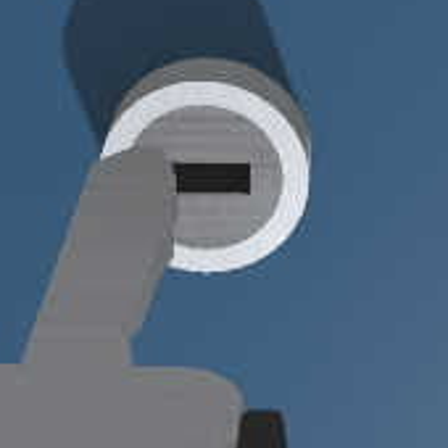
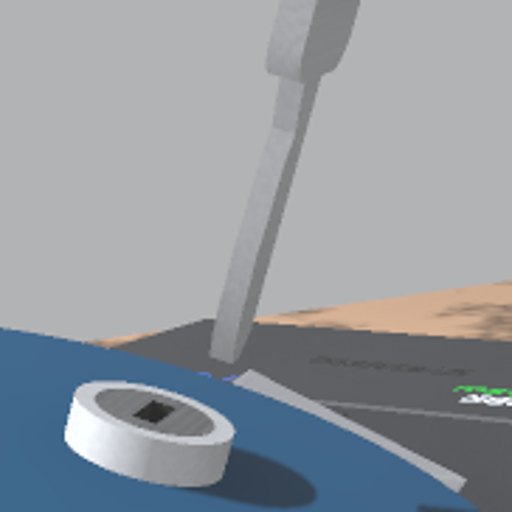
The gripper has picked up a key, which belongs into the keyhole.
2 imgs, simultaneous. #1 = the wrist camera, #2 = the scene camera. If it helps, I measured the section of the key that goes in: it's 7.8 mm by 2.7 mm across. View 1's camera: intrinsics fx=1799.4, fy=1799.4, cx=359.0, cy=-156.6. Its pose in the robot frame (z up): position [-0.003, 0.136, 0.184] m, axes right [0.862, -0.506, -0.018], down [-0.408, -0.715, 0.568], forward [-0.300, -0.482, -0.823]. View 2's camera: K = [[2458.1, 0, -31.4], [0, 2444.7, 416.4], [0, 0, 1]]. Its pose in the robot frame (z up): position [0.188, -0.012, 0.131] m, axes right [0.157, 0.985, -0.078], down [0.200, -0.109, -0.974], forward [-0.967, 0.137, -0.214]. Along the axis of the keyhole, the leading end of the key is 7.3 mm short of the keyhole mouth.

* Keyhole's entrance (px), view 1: (204,178)
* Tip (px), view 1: (145,162)
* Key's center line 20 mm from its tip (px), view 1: (109,286)
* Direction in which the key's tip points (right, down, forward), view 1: [0.02, -0.28, 0.96]
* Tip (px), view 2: (223,358)
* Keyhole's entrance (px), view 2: (154,412)
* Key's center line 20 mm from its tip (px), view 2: (270,188)
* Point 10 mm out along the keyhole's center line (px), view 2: (176,329)
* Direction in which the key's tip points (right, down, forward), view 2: [-0.22, 0.92, 0.32]
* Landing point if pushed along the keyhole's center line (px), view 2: (206,418)
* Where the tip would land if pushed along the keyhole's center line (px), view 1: (156,124)
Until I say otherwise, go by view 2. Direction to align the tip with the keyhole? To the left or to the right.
Left
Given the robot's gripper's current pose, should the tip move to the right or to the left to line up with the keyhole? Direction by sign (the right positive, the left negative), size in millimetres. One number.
-5.8
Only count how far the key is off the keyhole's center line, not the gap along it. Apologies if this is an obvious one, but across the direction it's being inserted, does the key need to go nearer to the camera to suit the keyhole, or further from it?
nearer
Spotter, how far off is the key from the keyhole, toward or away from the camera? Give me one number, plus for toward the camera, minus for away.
-2.8 mm
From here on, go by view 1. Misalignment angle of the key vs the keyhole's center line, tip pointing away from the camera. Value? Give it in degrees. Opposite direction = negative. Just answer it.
0
